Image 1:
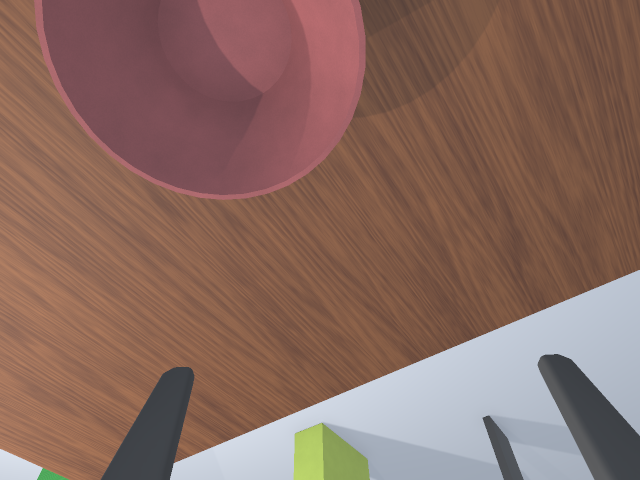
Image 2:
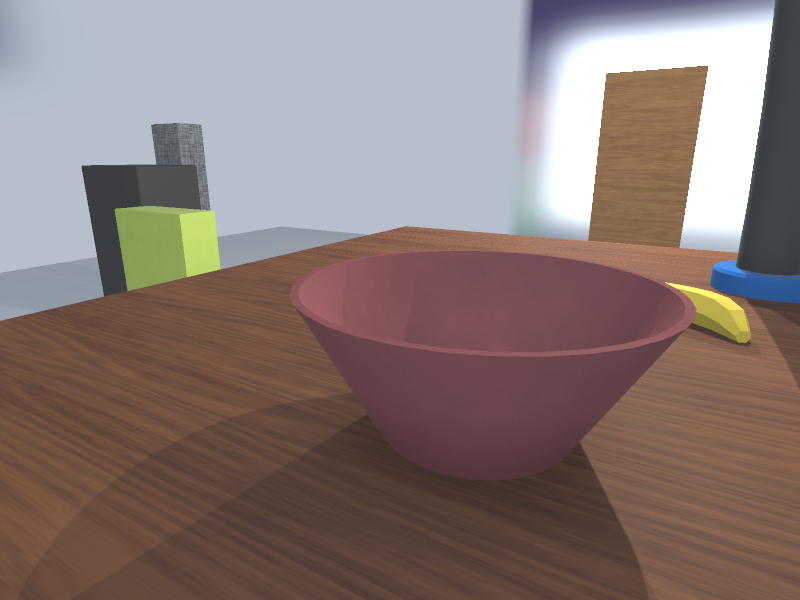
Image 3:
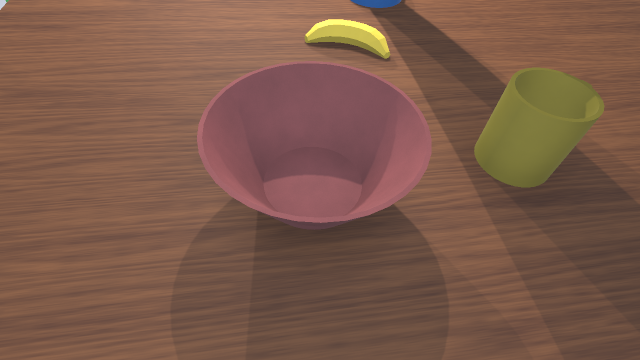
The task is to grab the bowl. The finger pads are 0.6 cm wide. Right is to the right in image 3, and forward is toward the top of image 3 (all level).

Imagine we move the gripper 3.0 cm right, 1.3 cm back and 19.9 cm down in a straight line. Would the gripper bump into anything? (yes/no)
no
